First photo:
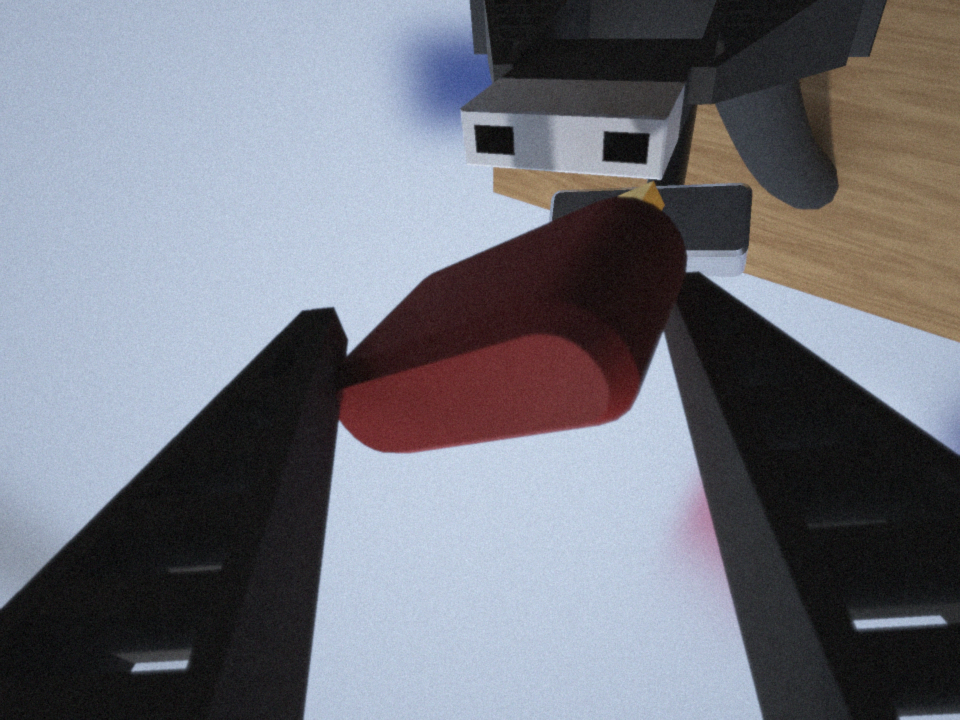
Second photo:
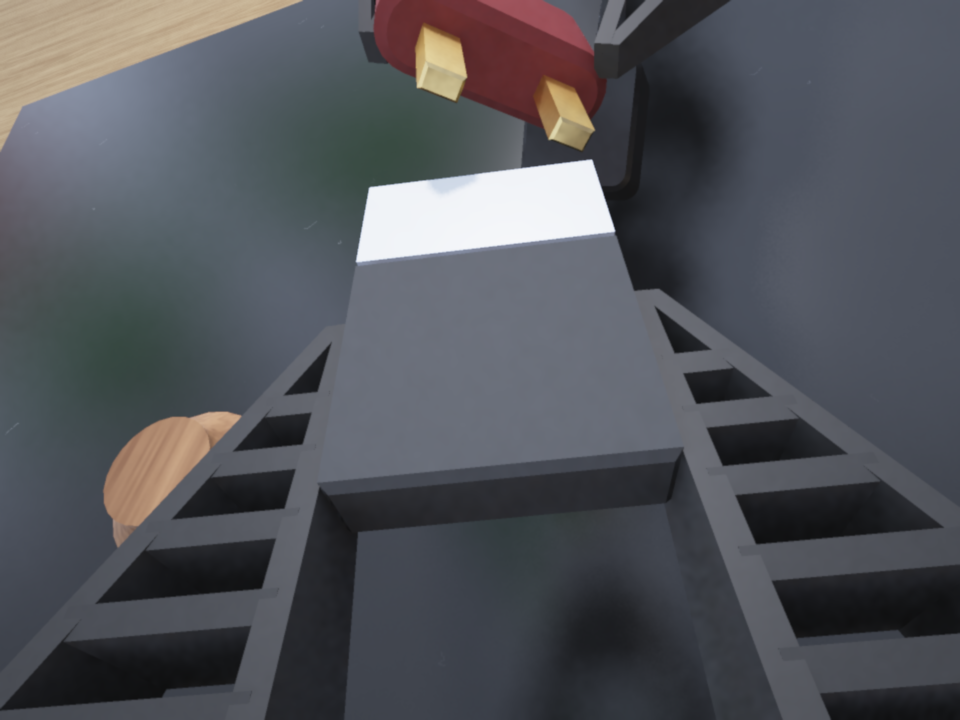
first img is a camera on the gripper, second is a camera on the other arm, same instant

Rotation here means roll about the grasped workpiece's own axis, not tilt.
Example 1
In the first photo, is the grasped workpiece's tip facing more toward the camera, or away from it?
away
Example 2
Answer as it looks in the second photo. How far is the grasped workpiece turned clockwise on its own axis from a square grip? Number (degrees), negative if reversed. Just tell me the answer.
28
